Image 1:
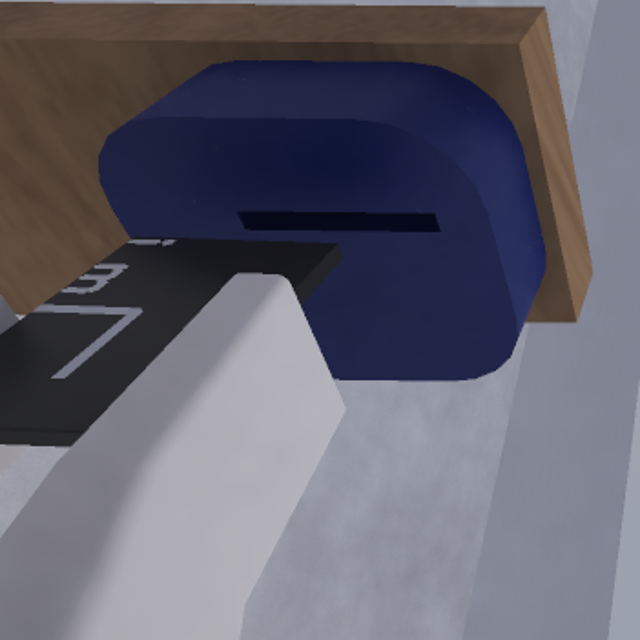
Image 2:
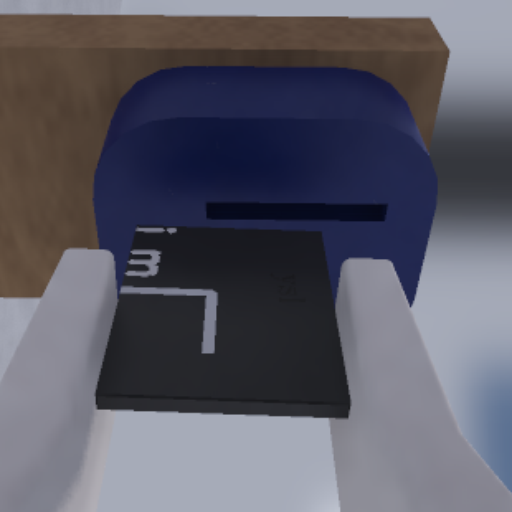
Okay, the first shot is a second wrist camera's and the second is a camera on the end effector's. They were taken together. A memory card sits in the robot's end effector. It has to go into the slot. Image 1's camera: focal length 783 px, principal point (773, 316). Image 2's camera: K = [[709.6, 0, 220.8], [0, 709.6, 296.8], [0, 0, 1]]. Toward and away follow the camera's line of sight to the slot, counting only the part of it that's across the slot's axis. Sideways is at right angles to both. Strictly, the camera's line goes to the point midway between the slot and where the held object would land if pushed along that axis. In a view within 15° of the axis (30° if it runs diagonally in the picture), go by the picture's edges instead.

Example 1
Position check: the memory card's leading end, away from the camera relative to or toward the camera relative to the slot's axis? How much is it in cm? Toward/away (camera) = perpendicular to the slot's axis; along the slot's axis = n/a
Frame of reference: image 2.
0.1 cm toward
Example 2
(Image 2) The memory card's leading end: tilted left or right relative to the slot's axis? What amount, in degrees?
0°
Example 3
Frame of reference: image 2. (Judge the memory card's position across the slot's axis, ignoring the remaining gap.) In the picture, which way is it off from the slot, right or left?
left
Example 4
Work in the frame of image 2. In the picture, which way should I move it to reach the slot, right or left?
right
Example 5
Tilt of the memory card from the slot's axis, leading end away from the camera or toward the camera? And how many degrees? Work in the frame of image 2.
4° away
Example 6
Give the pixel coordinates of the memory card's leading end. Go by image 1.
(240, 246)
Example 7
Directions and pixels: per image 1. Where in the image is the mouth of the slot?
(339, 221)
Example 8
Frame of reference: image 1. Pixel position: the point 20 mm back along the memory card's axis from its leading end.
(122, 351)
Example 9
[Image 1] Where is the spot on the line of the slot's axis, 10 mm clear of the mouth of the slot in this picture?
(300, 269)
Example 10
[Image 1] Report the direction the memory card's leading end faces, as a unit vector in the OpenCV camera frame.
[0.03, -0.58, 0.81]
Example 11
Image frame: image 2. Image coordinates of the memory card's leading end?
(228, 234)
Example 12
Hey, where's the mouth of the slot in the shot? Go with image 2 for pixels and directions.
(296, 211)
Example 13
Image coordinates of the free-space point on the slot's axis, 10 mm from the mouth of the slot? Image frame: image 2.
(300, 255)
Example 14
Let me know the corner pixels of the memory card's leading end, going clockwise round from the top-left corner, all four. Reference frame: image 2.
(136, 224), (321, 230), (319, 244), (137, 238)
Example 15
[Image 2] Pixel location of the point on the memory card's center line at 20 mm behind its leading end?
(225, 328)
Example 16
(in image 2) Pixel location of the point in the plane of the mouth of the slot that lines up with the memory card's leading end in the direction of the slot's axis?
(229, 210)
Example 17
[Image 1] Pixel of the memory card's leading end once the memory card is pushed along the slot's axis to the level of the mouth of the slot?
(265, 220)
